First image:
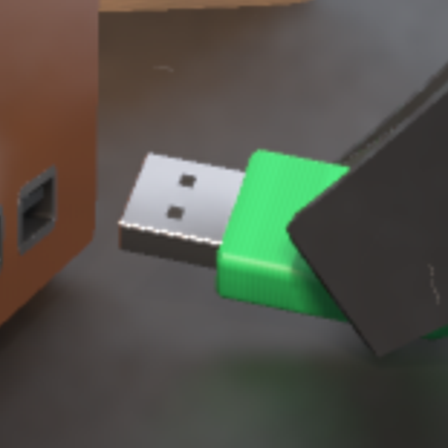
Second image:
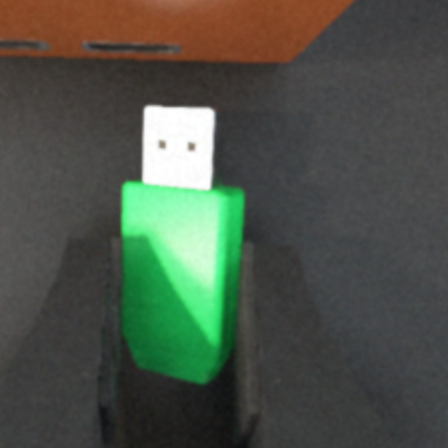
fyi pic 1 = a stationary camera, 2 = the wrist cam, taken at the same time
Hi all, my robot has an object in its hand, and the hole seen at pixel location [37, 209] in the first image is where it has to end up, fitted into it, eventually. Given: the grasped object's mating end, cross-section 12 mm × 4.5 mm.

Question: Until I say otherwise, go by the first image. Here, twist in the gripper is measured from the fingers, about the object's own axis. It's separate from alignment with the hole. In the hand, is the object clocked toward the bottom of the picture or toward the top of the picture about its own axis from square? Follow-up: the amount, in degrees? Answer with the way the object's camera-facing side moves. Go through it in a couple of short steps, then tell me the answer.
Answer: Across its tip, its midline runs from (118, 237) to (146, 165)
Square in the fingers, that would run from (120, 212) to (144, 189)
So it's rolled about 32° toward the bottom of the picture
Answer: down, 32°

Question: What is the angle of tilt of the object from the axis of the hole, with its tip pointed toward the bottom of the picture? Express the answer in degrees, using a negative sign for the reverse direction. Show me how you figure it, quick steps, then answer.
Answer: Tip at (132, 200)
10 mm back along its center line: (217, 217)
If it were straight, that would be at (218, 207)
The difference has a component of 10.6 px toward the bottom of the picture
At about 8.71 px/mm, that's 10.6 / 8.71 = 1.2 mm
Its back end leans asin(1.2 / 10) = 7° that way, so its tip points toward the top of the picture
Answer: -7

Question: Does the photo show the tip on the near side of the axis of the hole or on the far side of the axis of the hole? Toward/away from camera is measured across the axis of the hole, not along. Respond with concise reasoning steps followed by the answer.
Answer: The first image: tip at (132, 200), hole at (37, 209)
The second image: tip at (185, 107), hole at (131, 47)
Let g be the gap along the axis, d the offset away from the first image's camera, and s the offset downward in the first image
s ≈ -1.8 mm
In the first image it looks 10.6 mm out along the axis: 0.96 g + 0.27 d = 10.6
In the second image it looks 8.5 mm across the axis (right is positive): 0.98 d - 0.19 s = 8.5
Solving: g = 8.7 mm, d = 8.3 mm
Answer: far side

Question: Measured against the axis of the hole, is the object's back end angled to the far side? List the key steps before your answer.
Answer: If it were straight, the object would be seen about 77° from end-on
It's seen about 79° from end-on
Its back end leans 79 - 77 = 2° to the far side, so its tip points to the near side
Answer: yes

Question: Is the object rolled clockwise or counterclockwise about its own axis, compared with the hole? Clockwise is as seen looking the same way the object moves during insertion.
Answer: counterclockwise

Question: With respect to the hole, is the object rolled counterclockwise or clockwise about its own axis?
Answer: counterclockwise

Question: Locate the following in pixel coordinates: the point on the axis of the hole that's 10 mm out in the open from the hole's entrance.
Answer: (126, 216)

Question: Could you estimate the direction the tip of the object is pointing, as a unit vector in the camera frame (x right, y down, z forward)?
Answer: [-0.98, -0.20, 0.05]

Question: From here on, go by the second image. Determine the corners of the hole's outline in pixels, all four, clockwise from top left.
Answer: (87, 43), (173, 45), (172, 52), (91, 49)

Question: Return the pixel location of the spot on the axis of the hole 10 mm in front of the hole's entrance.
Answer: (129, 114)

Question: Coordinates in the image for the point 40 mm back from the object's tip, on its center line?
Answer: (176, 354)

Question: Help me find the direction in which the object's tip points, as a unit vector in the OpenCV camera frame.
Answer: [0.03, -0.98, -0.22]

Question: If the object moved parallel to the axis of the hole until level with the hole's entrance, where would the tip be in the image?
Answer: (187, 49)

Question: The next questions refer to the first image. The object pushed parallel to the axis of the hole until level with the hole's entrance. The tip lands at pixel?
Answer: (58, 195)
